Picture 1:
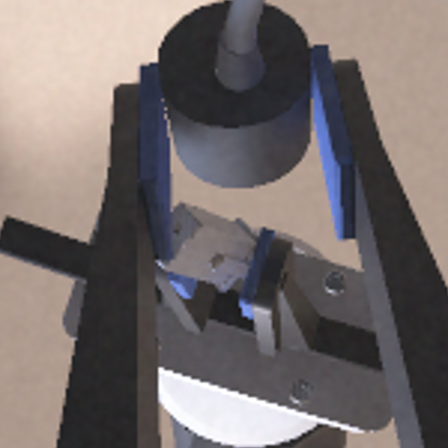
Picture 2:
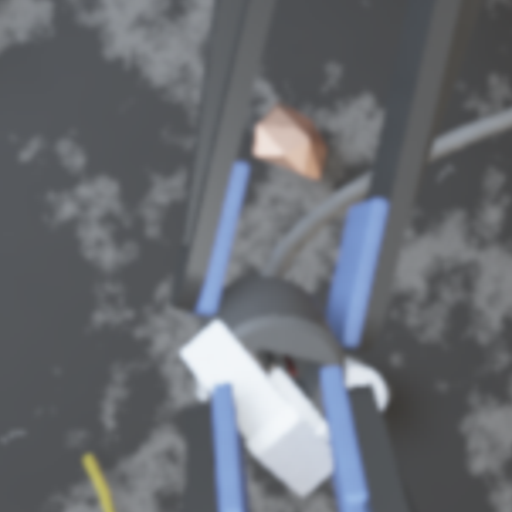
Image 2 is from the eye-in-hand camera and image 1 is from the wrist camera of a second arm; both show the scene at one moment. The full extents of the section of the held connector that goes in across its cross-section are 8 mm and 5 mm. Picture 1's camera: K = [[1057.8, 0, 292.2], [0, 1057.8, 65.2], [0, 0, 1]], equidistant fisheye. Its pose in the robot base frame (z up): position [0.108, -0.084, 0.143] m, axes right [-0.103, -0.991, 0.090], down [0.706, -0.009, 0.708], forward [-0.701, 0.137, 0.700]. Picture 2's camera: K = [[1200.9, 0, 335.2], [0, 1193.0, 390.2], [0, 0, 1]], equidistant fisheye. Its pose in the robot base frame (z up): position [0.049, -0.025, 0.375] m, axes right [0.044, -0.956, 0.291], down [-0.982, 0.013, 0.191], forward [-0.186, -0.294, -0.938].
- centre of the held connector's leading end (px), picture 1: (171, 235)
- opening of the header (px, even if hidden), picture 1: (247, 138)
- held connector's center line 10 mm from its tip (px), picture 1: (208, 247)
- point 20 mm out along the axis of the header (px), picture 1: (254, 205)
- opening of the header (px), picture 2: (285, 376)
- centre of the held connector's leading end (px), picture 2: (217, 353)
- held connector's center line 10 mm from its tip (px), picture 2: (262, 409)
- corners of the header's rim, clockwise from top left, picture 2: (257, 347), (325, 363), (312, 403), (244, 389)
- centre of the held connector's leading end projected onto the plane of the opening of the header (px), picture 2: (207, 309)
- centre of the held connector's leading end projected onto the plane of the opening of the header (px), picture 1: (158, 191)
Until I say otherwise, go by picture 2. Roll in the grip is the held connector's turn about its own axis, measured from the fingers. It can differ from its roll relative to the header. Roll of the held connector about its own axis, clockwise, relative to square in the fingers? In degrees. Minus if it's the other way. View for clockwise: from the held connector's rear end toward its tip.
-26.3
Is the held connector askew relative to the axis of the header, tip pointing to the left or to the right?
left
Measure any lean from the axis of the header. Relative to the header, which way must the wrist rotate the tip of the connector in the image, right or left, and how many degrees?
Right, 16.7 degrees
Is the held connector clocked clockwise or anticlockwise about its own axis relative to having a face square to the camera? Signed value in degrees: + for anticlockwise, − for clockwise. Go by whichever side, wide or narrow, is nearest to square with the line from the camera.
5.2
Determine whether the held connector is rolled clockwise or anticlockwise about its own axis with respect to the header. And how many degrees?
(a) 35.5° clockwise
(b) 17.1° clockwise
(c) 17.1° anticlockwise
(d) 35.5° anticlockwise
a
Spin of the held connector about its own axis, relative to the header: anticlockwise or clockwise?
clockwise
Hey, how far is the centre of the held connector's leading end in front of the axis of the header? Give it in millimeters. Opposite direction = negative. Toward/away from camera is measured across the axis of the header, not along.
10.9
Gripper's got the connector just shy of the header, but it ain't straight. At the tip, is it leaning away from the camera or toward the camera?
Toward
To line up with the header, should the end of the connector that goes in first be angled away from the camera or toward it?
away
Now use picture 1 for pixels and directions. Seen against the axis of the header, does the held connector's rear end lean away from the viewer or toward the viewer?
away
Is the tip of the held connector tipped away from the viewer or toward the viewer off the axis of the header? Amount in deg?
6.8° toward
